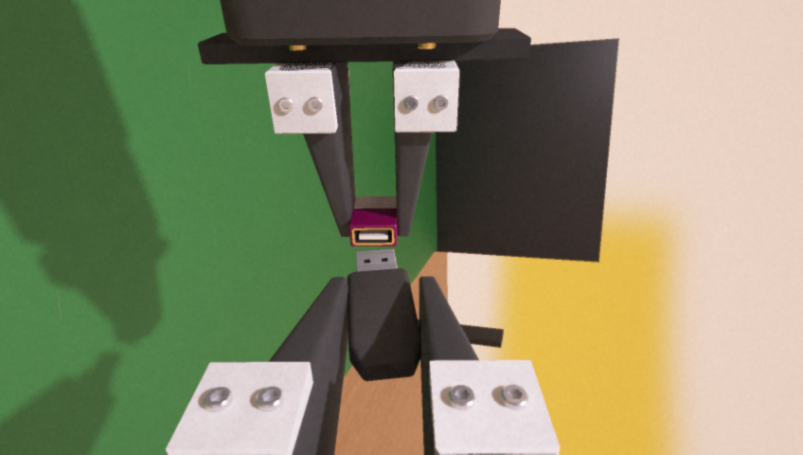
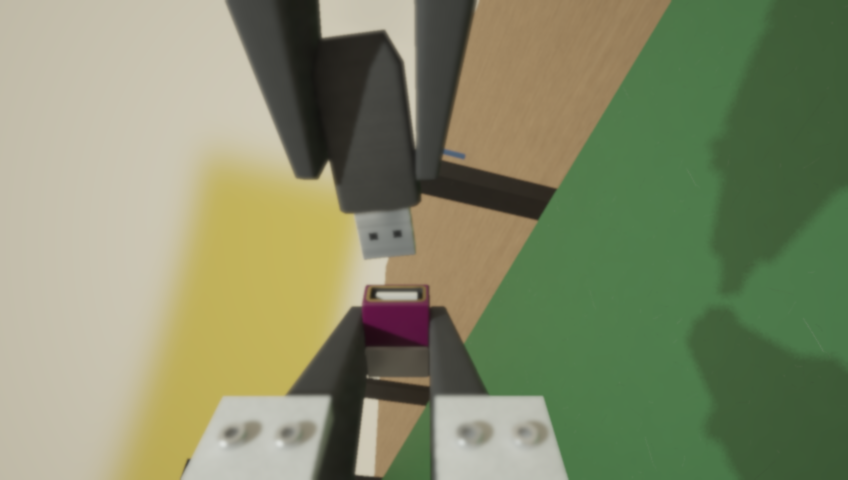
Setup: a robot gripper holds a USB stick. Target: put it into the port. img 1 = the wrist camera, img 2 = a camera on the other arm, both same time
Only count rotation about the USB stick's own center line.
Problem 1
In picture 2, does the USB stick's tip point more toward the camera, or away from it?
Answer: Away

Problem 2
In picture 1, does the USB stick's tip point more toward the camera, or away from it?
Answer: Away
